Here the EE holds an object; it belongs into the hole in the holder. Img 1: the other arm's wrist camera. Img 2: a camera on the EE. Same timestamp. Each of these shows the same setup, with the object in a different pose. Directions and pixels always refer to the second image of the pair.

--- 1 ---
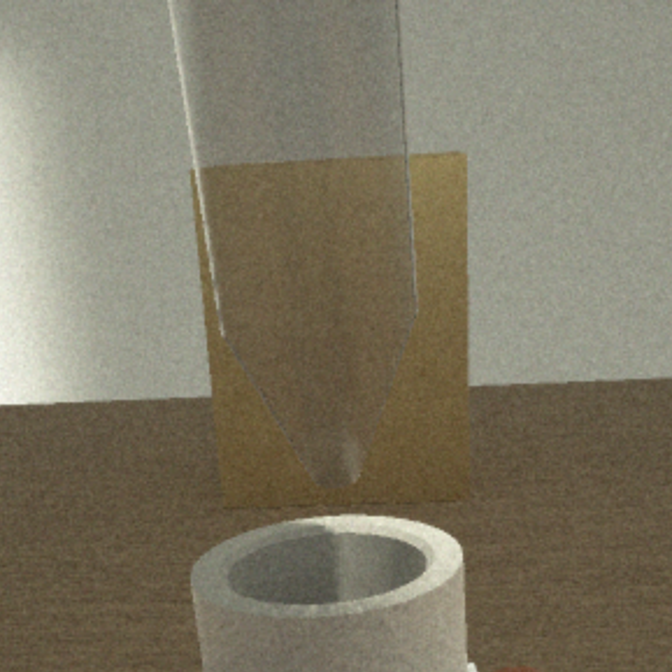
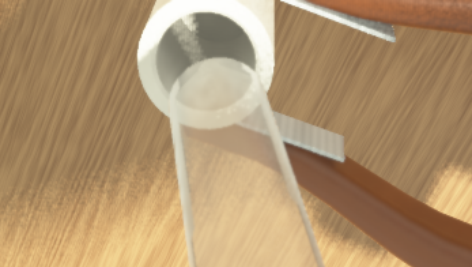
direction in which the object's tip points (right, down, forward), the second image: [-0.12, -0.60, 0.79]

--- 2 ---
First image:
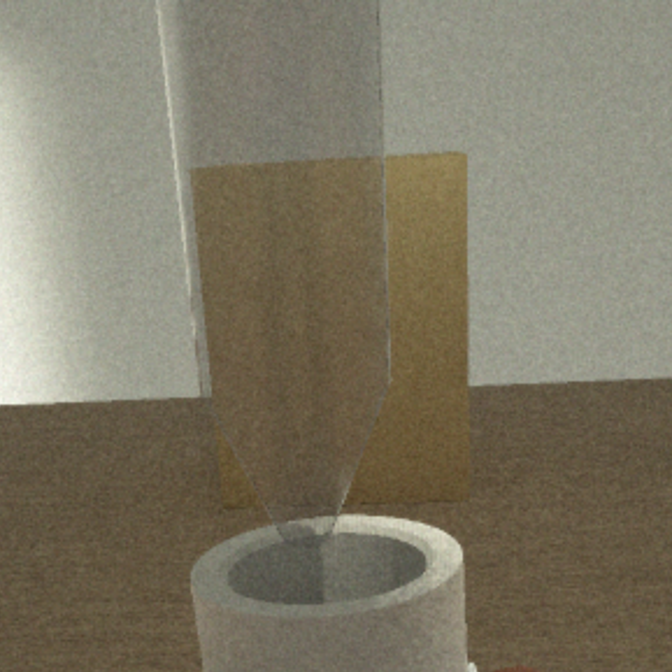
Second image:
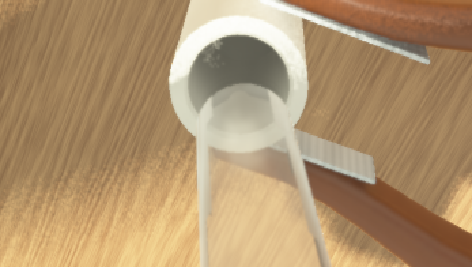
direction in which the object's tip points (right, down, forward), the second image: [-0.06, -0.54, 0.84]

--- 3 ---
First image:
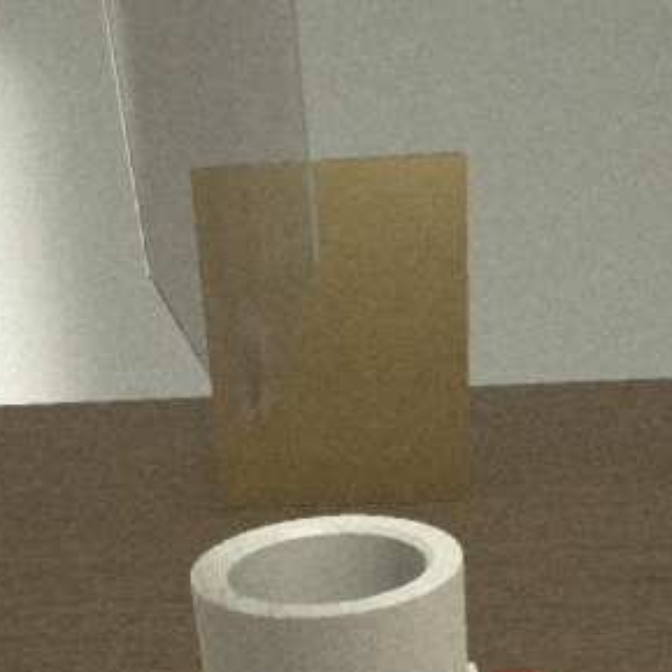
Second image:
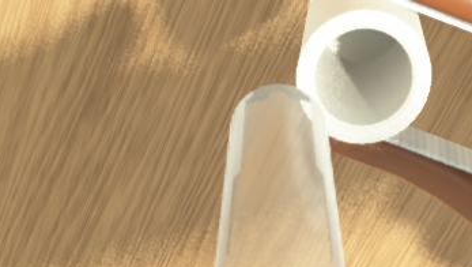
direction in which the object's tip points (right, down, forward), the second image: [0.03, -0.54, 0.84]

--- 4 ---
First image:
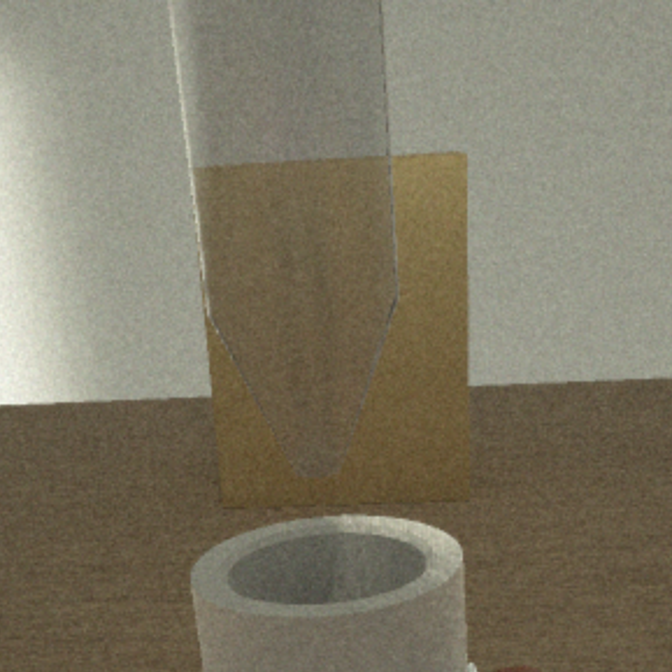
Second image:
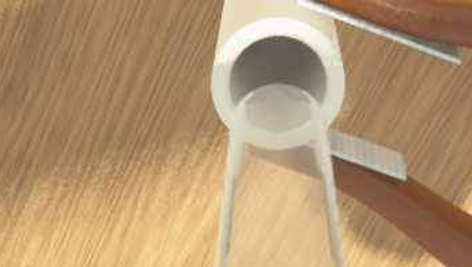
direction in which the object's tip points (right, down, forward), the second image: [0.03, -0.54, 0.84]

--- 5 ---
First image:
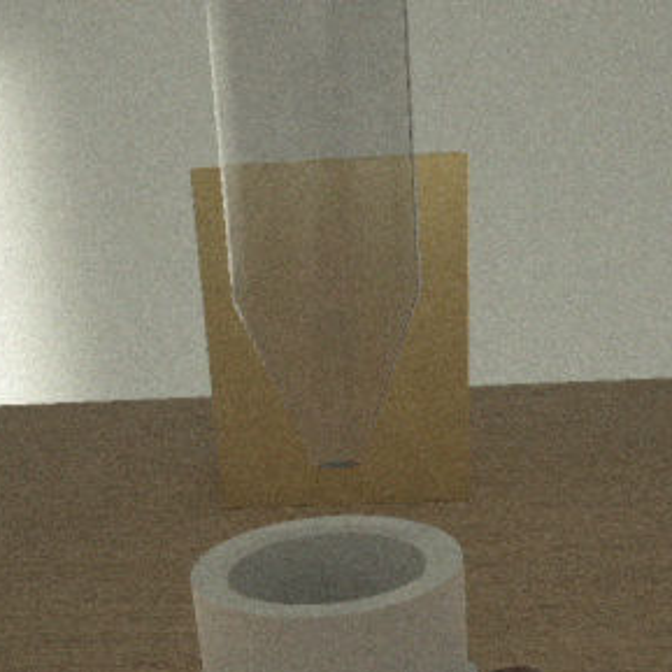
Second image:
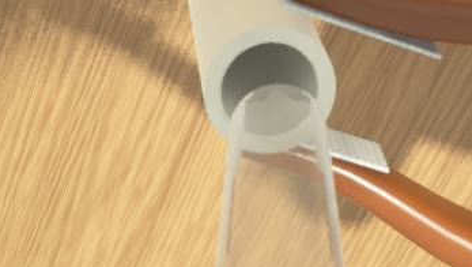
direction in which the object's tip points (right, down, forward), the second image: [0.03, -0.54, 0.84]

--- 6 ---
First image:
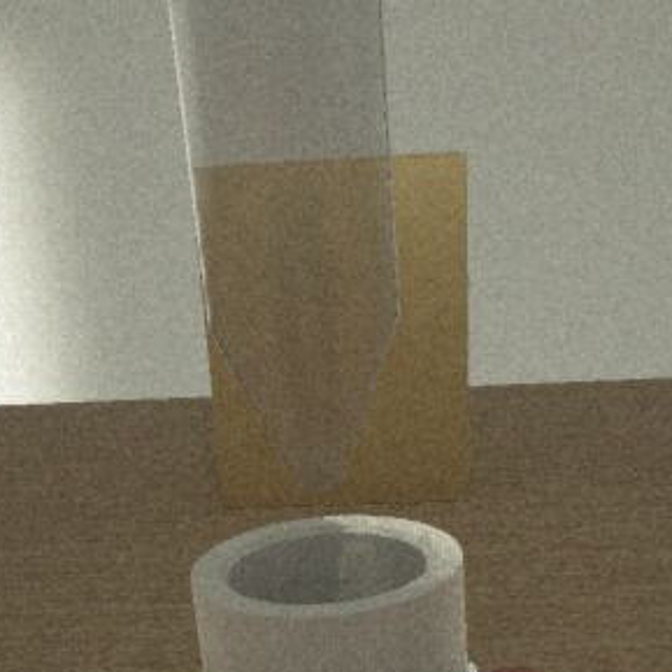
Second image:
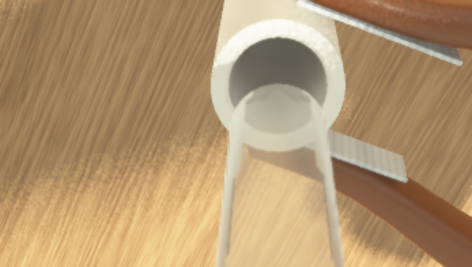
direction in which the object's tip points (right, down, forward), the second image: [0.03, -0.54, 0.84]
